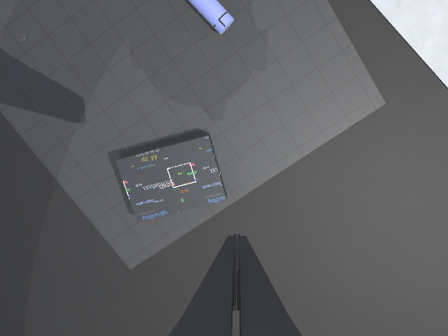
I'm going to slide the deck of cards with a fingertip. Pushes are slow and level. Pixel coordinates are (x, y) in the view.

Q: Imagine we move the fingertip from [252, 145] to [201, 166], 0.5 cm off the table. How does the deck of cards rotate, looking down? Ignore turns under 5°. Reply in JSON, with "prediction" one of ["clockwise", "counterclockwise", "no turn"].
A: {"prediction": "no turn"}

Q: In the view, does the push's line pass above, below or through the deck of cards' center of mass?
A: Through it

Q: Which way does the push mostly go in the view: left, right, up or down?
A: left
